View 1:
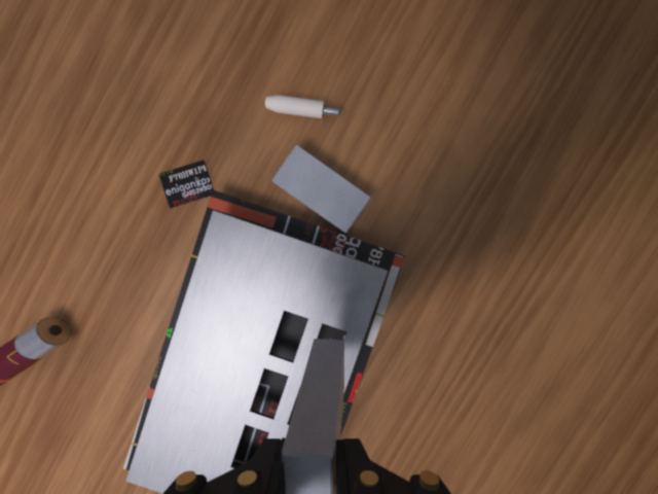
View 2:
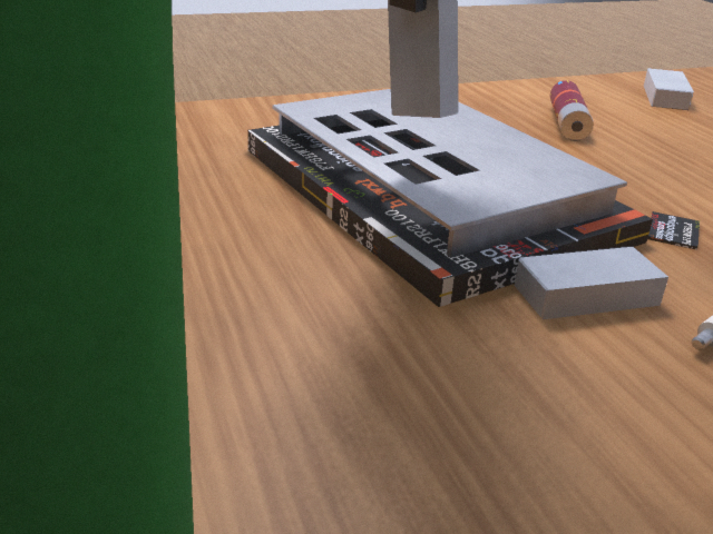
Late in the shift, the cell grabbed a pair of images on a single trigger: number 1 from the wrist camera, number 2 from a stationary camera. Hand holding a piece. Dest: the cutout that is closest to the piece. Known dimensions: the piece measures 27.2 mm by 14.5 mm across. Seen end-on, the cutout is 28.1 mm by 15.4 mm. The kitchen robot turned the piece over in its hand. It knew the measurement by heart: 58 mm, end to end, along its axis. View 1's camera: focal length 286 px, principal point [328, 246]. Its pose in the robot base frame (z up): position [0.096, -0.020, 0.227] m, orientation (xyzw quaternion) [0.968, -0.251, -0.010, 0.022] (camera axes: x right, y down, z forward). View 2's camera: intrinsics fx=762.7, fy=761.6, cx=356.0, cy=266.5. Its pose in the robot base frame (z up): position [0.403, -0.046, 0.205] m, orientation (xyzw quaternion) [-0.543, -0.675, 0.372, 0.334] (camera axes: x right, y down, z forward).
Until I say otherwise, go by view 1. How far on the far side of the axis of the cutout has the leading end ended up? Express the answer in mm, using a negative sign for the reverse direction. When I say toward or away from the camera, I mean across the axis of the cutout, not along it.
-6
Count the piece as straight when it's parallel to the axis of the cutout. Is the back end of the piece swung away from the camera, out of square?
Yes
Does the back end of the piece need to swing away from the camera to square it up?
No
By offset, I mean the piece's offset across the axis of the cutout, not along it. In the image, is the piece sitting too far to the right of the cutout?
Yes
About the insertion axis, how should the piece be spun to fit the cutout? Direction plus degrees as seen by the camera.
CW 18°
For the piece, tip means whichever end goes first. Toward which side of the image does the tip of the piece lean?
Right
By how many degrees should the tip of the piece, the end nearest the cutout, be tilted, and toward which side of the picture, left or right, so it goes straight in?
5° to the left
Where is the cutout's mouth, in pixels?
[326, 349]
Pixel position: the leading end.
[329, 363]
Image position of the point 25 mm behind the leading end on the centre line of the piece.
[322, 404]
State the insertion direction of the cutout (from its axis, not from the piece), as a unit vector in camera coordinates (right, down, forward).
[0.01, -0.05, 1.00]
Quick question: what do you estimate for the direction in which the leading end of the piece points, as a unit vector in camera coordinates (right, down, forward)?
[0.11, -0.25, 0.96]
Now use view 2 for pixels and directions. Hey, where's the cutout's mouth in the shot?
[411, 170]
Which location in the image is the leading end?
[424, 115]
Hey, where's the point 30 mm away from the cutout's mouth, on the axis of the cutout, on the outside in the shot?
[417, 111]
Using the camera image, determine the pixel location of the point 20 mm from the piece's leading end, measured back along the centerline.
[423, 70]
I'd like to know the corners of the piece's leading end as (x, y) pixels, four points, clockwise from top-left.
[393, 115], [410, 112], [456, 114], [439, 118]
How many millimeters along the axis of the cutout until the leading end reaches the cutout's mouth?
30 mm
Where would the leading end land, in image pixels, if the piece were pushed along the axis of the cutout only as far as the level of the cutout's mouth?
[419, 175]
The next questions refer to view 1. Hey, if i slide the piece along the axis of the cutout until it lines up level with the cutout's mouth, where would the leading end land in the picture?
[329, 340]
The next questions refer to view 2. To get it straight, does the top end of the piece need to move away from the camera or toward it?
Toward
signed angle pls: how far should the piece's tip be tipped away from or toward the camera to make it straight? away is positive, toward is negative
+12°
